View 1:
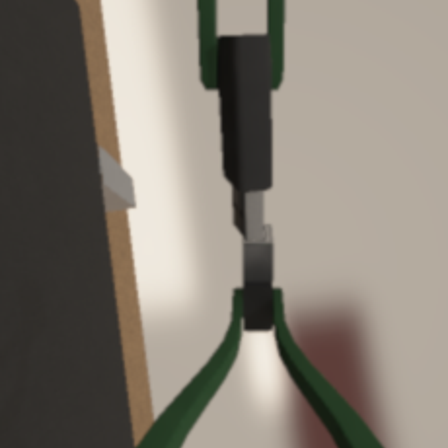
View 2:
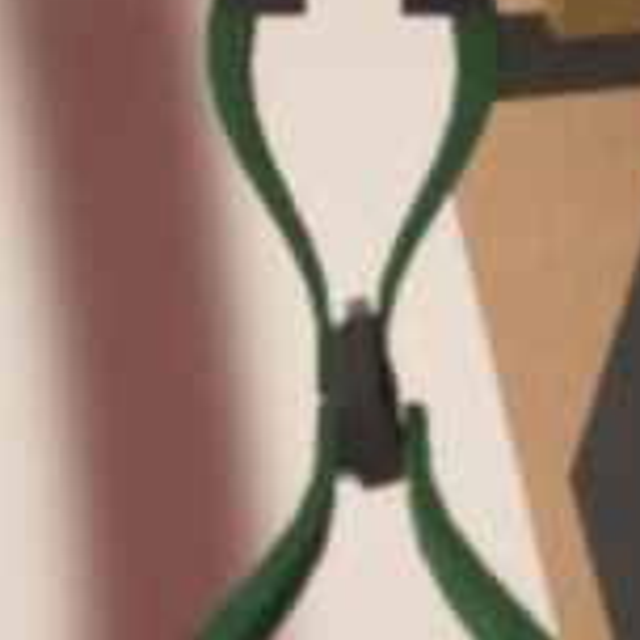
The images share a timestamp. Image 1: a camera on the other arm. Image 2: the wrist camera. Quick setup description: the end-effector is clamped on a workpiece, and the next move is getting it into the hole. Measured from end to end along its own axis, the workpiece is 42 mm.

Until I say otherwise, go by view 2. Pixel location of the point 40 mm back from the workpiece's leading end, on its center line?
(371, 439)

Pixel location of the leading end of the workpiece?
(365, 325)

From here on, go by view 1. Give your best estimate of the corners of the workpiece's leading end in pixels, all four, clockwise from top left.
(232, 224), (250, 222), (264, 239), (246, 242)

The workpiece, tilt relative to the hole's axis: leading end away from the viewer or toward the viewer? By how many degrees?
0°

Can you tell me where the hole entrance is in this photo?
(257, 233)

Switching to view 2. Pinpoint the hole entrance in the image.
(351, 449)

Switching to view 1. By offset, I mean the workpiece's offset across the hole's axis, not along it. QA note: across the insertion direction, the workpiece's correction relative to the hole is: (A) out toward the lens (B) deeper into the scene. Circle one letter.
B

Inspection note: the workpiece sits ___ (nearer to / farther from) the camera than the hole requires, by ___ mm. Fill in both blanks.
Nearer to, 36 mm

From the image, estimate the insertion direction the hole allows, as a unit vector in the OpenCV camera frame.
[0.00, 0.89, 0.45]

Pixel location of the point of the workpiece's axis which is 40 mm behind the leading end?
(242, 46)

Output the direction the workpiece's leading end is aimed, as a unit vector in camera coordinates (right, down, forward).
[0.02, 0.89, 0.45]

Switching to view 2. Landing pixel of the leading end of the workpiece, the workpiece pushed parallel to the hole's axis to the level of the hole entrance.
(365, 294)

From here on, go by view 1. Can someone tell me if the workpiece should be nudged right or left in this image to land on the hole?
It should be nudged right.

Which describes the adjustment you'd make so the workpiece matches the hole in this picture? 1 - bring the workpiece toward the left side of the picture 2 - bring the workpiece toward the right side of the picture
2

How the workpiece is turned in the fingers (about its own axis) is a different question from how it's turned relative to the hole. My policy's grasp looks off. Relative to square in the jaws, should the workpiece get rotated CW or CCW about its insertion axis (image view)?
CW

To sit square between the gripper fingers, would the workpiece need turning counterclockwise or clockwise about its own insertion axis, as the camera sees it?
Clockwise

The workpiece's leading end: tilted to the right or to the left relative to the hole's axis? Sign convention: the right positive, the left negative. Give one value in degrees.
1

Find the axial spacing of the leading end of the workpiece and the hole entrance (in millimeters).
14 mm

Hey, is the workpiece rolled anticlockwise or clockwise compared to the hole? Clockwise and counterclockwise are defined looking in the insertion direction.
Anticlockwise

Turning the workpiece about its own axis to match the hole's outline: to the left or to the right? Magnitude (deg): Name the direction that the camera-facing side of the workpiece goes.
Left, 17°

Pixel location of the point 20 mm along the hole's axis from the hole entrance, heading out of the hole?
(258, 171)

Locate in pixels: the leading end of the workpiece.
(248, 231)

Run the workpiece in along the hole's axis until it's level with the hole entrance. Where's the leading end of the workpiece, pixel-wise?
(248, 285)

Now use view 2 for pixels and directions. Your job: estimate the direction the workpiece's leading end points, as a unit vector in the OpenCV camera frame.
[-0.02, -0.46, 0.89]

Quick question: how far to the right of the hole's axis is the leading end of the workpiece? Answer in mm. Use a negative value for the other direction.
2

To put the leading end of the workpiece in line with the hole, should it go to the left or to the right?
Left
